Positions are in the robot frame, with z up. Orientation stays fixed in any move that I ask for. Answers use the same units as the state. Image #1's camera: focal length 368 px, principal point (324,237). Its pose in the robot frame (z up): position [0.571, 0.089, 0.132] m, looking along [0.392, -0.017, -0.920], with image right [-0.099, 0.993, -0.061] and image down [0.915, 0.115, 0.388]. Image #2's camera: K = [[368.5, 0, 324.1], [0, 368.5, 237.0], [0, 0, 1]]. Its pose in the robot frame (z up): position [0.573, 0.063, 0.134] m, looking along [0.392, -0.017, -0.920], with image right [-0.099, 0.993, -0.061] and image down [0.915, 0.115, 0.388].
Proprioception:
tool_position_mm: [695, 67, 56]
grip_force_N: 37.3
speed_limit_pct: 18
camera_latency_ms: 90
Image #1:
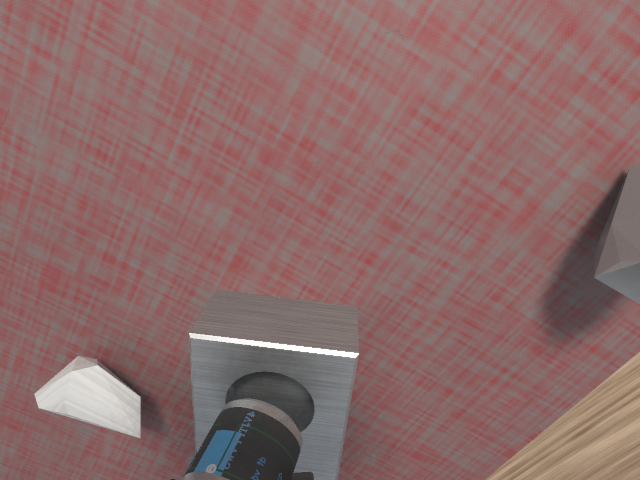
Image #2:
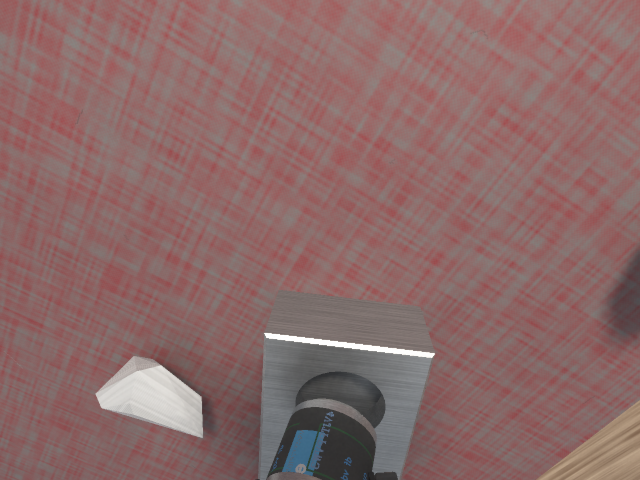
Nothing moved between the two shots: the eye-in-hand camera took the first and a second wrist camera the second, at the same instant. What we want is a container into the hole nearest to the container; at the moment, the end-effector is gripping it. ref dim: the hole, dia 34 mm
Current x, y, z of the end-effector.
[695, 67, 56]
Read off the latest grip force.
37.3 N
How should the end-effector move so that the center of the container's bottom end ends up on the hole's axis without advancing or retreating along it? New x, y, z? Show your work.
Now at [695, 67, 56]
Move by [-5, 1, 0]
x: 695 - 5 = 690
y: 67 + 1 = 68
z: 56 + 0 = 56
=> [690, 68, 56]
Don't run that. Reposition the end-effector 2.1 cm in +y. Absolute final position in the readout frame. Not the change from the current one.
[695, 88, 56]
